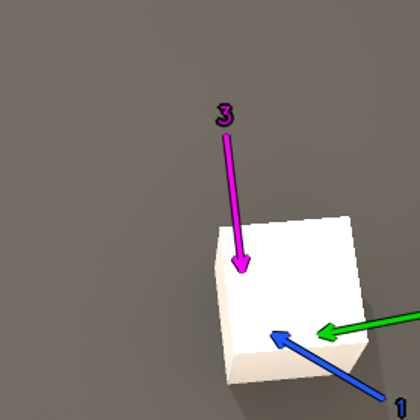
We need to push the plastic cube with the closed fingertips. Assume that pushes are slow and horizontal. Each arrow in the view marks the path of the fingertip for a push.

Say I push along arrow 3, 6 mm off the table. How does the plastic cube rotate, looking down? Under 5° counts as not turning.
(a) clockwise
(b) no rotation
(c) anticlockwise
c
